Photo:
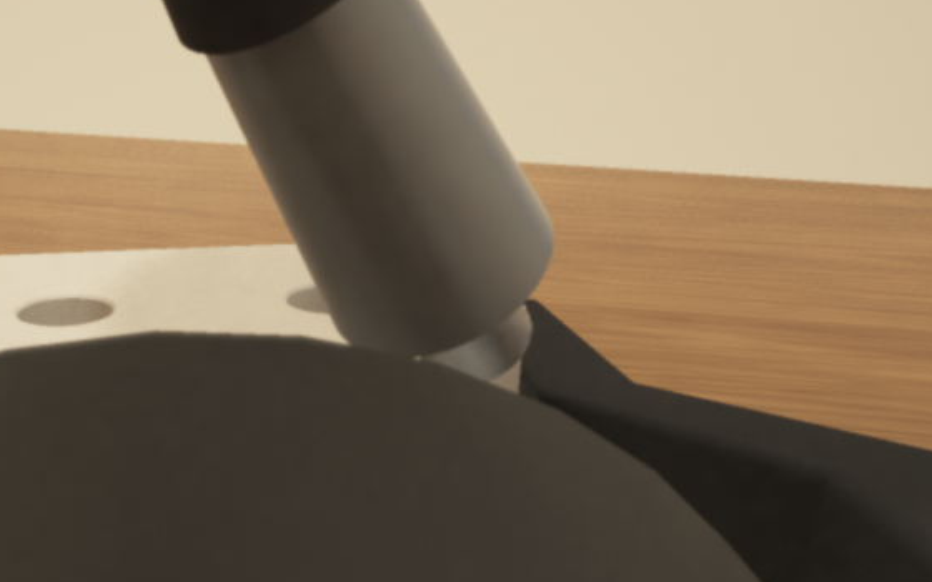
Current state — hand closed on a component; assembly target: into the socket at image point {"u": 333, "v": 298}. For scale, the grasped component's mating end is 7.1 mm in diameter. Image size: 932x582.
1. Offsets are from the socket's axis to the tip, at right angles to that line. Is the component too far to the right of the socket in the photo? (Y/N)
Y
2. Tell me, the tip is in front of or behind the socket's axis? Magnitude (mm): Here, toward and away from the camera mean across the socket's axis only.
16.2 mm in front
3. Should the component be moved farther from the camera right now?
Yes
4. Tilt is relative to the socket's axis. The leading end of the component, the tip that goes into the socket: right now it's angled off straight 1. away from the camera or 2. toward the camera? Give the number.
1
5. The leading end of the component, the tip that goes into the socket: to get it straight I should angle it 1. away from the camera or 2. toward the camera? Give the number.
2
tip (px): [477, 343]
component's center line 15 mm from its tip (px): [384, 169]
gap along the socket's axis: 2.6 mm
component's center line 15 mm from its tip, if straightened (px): [494, 99]
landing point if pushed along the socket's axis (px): [474, 382]
